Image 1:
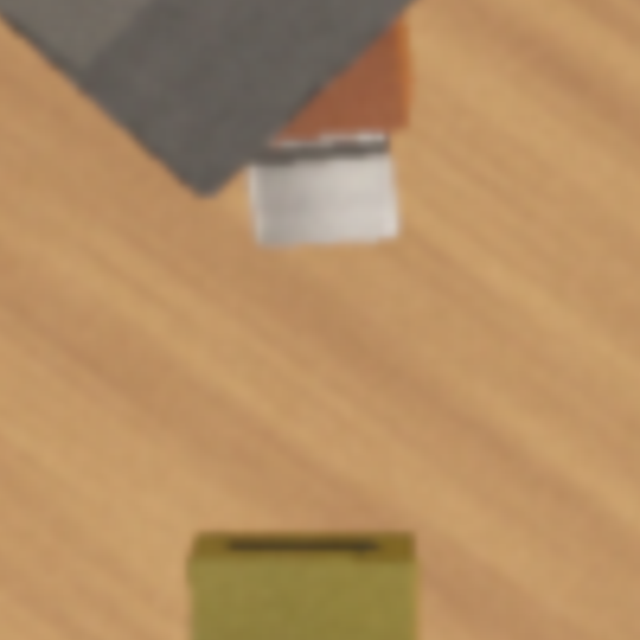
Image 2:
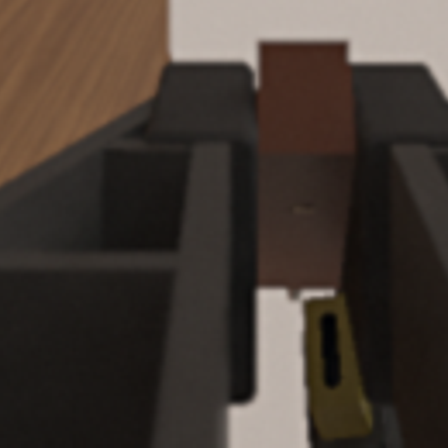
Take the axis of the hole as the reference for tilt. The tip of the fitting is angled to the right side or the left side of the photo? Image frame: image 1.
It is angled to the right side.

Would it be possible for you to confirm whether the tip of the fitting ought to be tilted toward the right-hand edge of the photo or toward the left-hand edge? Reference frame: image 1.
It ought to be tilted toward the left-hand edge.

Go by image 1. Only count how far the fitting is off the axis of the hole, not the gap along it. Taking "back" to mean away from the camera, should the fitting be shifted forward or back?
forward

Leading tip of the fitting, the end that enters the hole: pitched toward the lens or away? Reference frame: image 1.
Away

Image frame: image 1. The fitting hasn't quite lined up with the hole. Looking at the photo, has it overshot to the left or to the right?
It has overshot to the right.

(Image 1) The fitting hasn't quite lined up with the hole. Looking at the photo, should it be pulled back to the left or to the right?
It should be pulled back to the left.

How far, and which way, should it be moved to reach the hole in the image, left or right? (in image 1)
1 mm left
